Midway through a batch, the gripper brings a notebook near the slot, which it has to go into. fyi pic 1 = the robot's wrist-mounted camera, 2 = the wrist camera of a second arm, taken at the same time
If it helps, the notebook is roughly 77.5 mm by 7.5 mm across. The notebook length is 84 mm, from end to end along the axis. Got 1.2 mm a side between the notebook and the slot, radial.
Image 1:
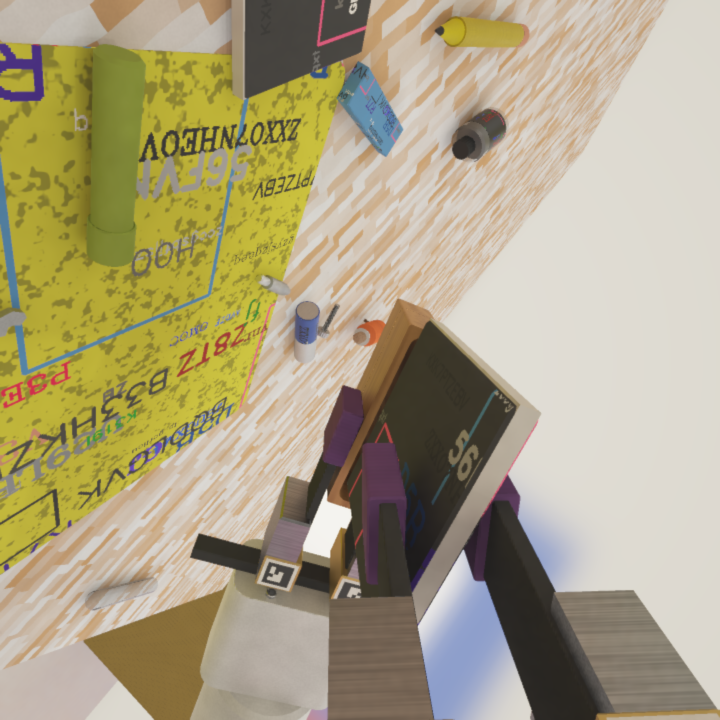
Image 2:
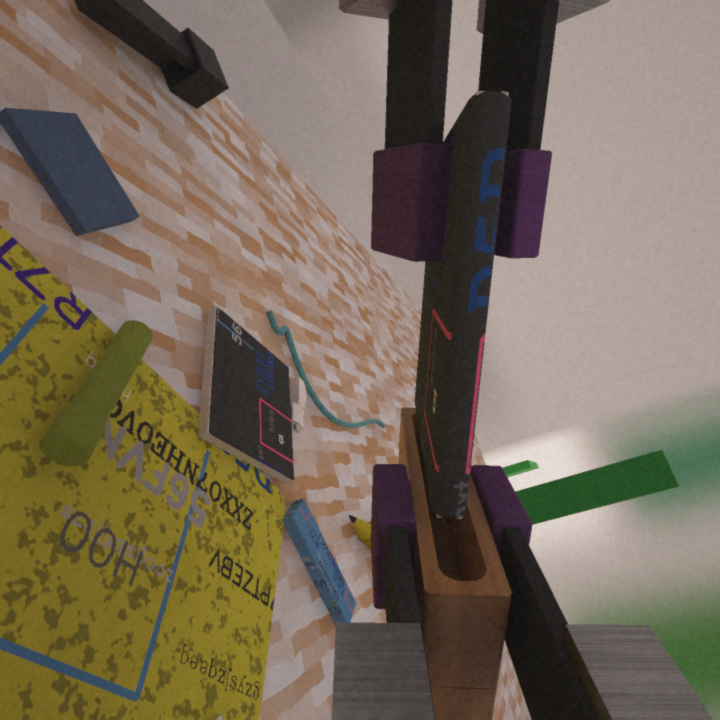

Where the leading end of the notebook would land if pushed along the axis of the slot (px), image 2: (432, 455)
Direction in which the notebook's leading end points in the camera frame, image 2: [-0.04, 0.97, 0.25]
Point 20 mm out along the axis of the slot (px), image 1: (388, 451)
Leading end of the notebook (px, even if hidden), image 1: (392, 408)
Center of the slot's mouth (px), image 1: (383, 425)
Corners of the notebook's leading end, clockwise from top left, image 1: (429, 320), (442, 326), (360, 488), (347, 484)
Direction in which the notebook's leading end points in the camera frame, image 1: [-0.09, -0.30, 0.95]
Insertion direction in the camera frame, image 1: [-0.04, -0.36, 0.93]
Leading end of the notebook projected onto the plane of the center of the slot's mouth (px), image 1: (392, 405)
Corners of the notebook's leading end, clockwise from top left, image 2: (416, 402), (432, 403), (462, 518), (436, 516)
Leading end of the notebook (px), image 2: (433, 445)
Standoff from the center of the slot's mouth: 3.1 mm
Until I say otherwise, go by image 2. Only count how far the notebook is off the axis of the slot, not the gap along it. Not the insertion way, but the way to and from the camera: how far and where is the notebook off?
9.5 mm too far from the camera
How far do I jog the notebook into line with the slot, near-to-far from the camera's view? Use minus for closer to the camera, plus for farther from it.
-9.5 mm
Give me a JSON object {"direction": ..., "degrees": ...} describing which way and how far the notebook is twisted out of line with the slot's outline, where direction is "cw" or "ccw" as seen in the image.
{"direction": "cw", "degrees": 1.8}
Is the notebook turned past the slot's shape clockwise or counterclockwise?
clockwise
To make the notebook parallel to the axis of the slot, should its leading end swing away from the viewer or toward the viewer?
Away
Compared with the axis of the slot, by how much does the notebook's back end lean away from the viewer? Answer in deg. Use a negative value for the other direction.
+4.4
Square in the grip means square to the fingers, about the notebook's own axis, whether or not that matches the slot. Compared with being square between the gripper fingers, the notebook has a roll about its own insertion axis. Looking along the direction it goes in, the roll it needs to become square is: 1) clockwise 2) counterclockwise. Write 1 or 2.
2
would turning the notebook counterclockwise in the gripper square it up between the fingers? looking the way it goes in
yes
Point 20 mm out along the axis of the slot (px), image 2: (445, 406)
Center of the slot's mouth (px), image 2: (439, 473)
